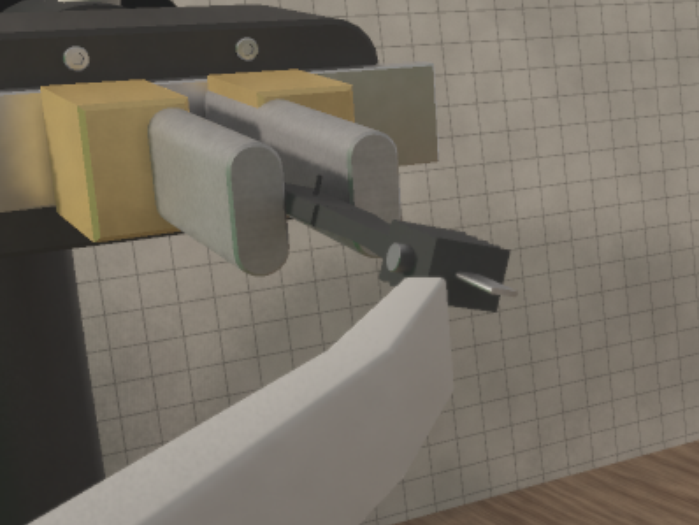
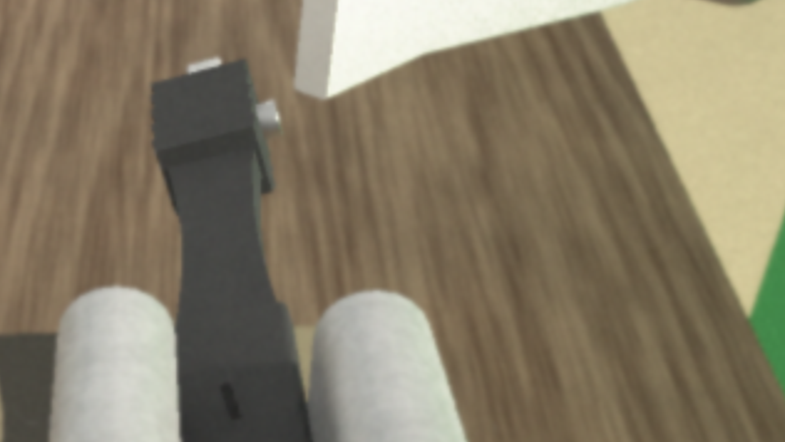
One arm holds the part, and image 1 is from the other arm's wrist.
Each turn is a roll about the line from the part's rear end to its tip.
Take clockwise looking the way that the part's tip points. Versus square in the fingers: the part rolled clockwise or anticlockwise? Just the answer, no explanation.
Anticlockwise

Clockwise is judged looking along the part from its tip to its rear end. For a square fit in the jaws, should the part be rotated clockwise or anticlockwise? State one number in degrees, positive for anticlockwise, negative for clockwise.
17
